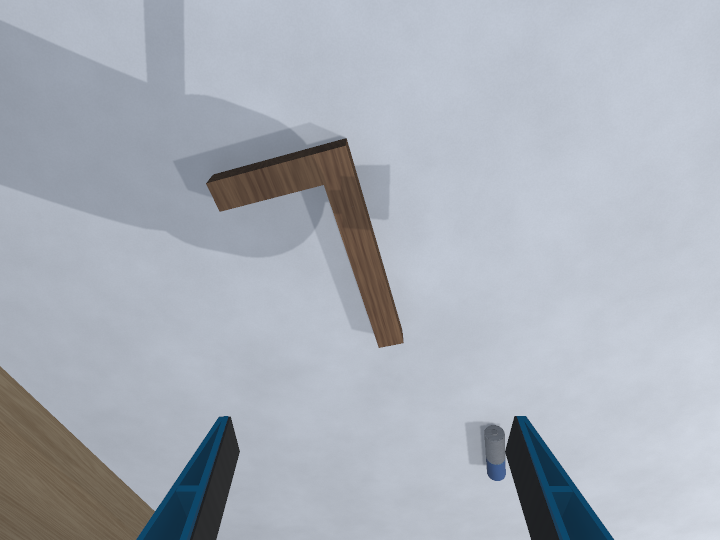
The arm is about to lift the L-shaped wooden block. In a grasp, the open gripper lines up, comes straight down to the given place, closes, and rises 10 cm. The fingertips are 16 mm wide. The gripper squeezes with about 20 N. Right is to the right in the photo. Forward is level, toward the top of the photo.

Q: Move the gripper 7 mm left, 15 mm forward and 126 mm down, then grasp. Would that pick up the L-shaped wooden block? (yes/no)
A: no
